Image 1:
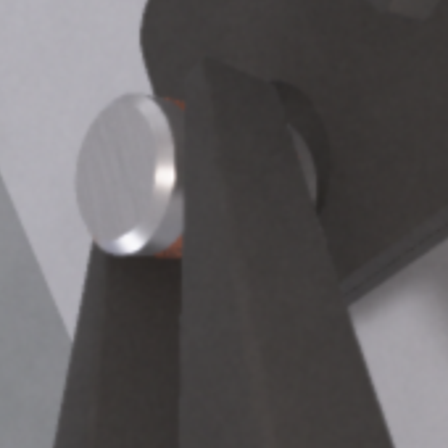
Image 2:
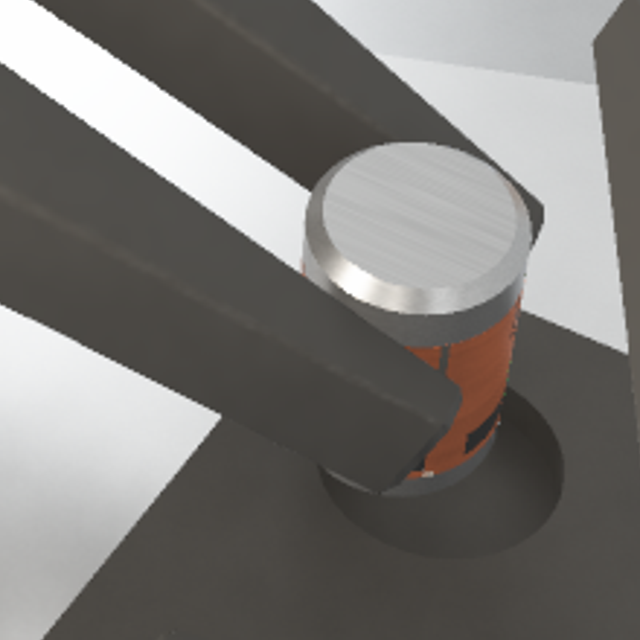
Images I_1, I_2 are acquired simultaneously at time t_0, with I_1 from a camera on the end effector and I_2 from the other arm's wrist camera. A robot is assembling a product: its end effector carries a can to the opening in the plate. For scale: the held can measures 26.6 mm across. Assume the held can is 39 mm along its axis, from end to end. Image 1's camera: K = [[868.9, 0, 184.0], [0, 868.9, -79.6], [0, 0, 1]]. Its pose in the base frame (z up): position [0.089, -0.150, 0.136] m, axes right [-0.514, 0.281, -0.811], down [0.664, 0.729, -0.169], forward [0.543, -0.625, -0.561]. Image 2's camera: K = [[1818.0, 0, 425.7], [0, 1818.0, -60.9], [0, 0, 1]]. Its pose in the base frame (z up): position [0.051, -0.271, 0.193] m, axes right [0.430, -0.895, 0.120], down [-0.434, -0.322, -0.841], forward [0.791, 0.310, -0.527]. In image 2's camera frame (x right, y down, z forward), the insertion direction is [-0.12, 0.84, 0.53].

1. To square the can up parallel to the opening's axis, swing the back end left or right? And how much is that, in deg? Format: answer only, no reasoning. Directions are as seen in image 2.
right, 1°
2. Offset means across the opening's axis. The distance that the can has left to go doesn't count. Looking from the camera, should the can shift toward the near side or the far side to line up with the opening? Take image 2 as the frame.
Near side
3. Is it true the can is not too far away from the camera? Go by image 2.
No
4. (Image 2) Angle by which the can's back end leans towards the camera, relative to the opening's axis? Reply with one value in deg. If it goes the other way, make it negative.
7
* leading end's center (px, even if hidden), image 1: (270, 188)
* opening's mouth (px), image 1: (273, 161)
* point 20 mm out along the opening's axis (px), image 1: (195, 159)
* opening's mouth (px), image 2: (440, 456)
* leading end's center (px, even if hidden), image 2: (395, 416)
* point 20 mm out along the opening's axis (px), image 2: (460, 344)
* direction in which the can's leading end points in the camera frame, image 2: [-0.08, 0.77, 0.63]
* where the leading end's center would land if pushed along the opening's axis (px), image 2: (391, 440)
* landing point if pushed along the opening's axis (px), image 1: (287, 188)
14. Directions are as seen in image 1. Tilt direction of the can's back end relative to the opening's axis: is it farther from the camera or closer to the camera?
closer
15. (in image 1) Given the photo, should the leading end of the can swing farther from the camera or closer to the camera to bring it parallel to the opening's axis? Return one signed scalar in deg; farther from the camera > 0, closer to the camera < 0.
-6
